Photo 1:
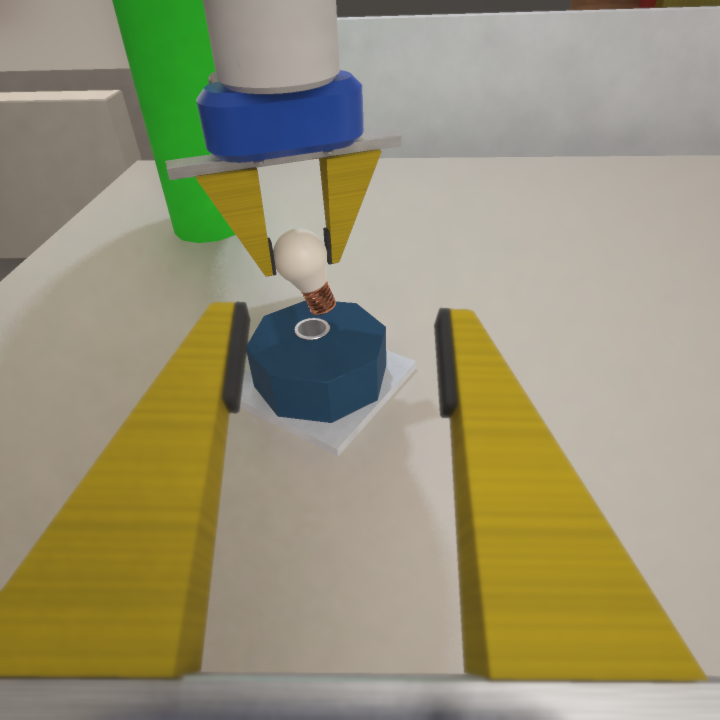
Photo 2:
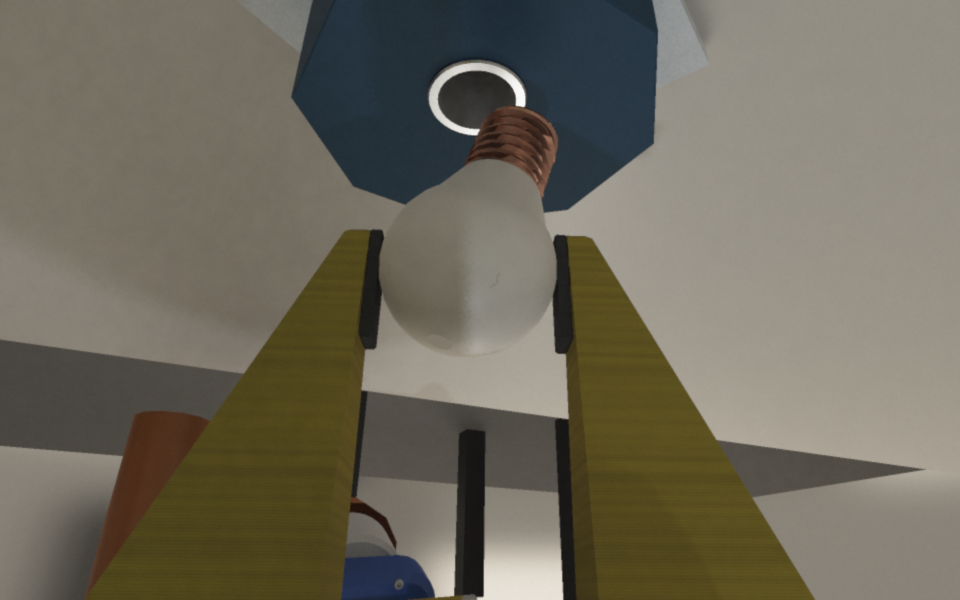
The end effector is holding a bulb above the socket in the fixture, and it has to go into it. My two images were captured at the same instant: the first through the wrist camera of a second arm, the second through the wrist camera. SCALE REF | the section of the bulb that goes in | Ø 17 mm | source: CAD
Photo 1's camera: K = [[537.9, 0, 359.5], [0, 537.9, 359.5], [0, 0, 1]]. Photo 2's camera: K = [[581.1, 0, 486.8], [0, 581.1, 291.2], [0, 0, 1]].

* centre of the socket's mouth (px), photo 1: [311, 328]
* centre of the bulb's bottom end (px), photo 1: [323, 307]
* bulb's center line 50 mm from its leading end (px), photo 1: [290, 234]
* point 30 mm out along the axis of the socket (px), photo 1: [307, 285]
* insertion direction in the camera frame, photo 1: [0.03, 0.77, 0.63]
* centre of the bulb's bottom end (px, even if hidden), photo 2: [520, 137]
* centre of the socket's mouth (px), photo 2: [477, 101]
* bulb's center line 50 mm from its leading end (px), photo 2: [442, 335]
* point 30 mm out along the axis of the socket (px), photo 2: [474, 214]
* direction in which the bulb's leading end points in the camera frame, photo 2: [0.28, -0.79, 0.55]
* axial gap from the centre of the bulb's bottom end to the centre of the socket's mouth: 11.7 mm
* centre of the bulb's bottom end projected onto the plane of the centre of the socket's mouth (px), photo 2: [519, 96]
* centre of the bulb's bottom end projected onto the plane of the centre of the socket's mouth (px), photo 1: [325, 323]
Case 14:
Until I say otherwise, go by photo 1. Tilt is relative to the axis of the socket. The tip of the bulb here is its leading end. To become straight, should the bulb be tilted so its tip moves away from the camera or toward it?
It should be tilted so its tip moves away from the camera.
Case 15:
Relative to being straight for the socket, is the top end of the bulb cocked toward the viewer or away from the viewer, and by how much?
Away from the viewer, 4°
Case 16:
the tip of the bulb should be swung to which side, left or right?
left
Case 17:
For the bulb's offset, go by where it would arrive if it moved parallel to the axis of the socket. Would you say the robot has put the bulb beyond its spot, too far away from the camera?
Yes
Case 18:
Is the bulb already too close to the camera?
No
